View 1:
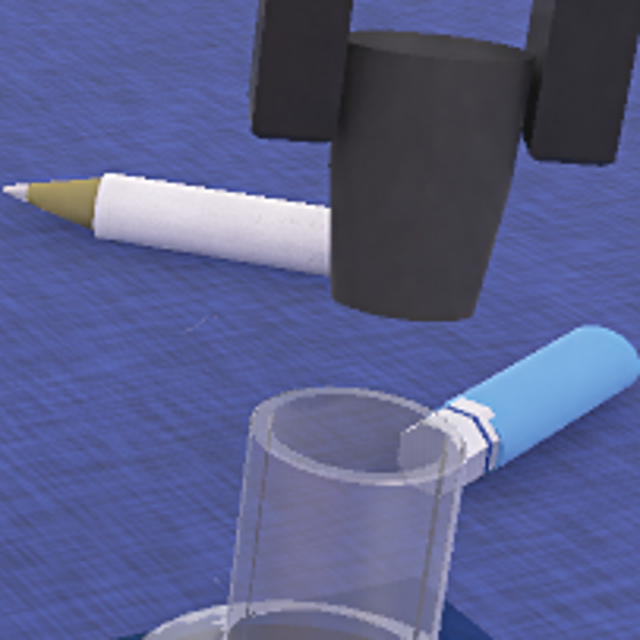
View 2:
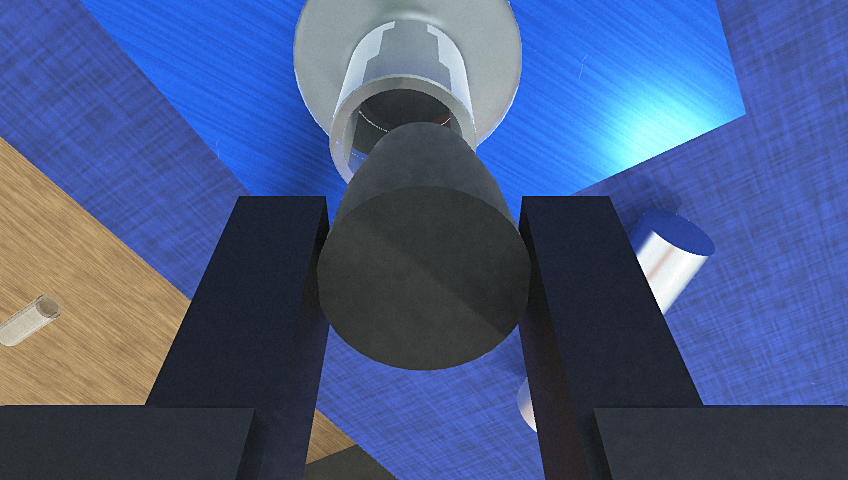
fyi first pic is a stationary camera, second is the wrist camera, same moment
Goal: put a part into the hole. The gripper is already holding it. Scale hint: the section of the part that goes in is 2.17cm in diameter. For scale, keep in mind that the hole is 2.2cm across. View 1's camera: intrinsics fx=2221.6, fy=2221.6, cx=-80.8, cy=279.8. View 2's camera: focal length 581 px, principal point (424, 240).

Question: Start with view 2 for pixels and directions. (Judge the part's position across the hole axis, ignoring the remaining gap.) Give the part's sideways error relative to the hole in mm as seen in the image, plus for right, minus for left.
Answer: +3.4 mm
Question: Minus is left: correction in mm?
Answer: -3.4 mm
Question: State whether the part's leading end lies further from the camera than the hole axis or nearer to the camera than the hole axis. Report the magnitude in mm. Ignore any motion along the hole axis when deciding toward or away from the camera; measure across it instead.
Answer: nearer, 3.3 mm
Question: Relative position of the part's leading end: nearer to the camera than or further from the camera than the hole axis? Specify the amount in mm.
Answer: nearer, 3.3 mm
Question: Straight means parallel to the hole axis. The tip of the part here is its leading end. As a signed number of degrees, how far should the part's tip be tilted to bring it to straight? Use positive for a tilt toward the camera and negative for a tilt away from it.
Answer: +8.4°
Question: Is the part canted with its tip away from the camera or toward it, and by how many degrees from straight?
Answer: Tip away from the camera, 8.4°
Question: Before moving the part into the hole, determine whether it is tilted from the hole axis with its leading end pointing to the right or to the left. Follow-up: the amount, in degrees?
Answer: left, 0.3°
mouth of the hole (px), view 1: (358, 431)
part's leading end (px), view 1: (402, 302)
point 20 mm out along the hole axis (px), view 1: (379, 283)
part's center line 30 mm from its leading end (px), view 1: (434, 60)
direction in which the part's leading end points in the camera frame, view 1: [-0.08, 0.97, 0.25]
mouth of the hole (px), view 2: (402, 146)
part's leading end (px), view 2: (421, 176)
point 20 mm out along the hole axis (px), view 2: (399, 206)
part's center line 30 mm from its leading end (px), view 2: (424, 277)
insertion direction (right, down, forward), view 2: [0.00, -0.59, 0.81]
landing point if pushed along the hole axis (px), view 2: (422, 130)
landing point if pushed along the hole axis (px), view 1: (384, 423)
